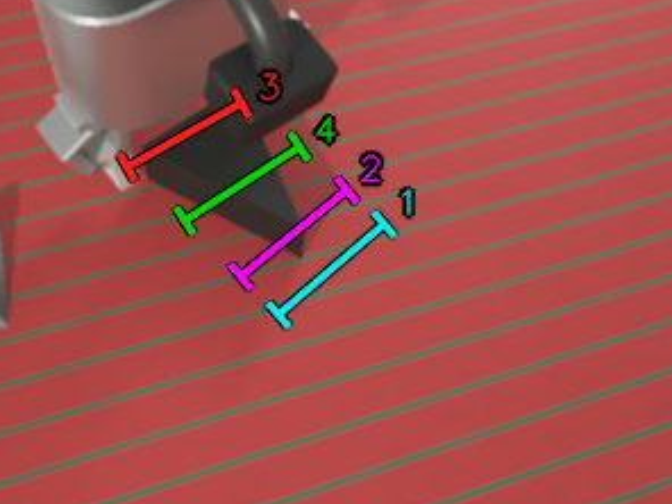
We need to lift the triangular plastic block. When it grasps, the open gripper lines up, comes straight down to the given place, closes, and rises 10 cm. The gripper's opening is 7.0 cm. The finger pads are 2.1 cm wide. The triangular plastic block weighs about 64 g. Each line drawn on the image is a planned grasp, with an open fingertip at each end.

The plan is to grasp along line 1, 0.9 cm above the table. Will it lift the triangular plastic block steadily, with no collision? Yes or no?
No
